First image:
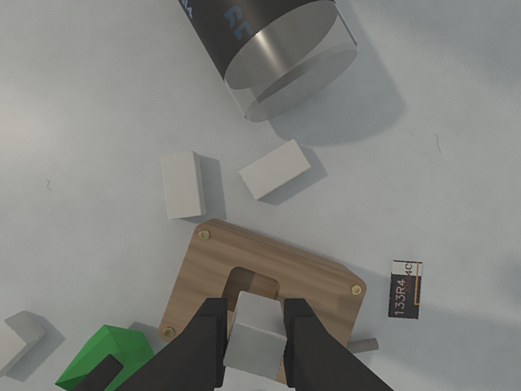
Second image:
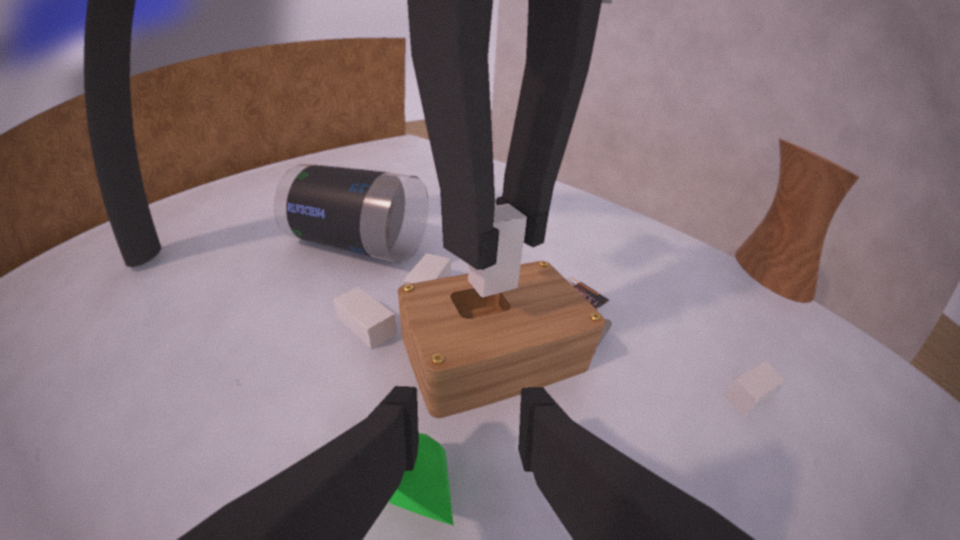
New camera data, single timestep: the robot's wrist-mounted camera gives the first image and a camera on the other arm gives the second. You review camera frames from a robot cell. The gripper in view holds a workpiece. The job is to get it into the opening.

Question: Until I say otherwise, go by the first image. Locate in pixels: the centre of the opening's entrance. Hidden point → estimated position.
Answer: (250, 294)
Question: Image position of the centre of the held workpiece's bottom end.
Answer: (256, 312)
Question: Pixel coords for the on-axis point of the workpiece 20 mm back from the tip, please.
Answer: (255, 331)
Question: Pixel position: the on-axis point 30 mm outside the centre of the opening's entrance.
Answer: (248, 318)
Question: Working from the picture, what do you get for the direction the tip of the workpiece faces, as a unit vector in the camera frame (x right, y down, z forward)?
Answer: [-0.01, 0.01, 1.00]
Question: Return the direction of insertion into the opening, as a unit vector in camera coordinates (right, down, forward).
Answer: [-0.01, 0.00, 1.00]
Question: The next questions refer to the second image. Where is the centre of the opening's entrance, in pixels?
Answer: (480, 301)
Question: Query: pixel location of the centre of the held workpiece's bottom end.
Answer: (492, 283)
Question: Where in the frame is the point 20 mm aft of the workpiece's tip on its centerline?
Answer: (495, 245)
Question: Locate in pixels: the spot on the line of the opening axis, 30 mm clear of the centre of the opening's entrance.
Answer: (484, 246)
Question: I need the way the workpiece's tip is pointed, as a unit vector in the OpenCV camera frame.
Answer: [-0.04, 0.83, 0.55]
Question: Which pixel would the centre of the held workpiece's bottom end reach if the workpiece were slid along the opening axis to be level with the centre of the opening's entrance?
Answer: (490, 303)
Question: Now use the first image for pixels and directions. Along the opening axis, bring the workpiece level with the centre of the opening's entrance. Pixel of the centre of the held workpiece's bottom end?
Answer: (256, 303)
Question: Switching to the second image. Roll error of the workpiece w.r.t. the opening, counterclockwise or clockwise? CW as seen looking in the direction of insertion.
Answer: counterclockwise
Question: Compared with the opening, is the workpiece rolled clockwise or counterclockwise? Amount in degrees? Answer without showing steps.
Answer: 4 degrees counterclockwise
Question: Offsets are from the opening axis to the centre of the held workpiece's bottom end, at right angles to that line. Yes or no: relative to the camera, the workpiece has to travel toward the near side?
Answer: No
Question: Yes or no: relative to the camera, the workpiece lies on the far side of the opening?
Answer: No
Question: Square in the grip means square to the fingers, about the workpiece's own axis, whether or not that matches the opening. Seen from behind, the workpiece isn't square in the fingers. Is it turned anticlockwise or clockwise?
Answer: clockwise
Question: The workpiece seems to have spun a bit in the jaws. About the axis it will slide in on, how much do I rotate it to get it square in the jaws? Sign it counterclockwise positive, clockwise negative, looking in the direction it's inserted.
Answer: 15°
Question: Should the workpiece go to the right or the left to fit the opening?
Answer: It should go to the left.
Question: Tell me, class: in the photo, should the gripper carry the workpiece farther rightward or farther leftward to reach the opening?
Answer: It should carry it farther leftward.
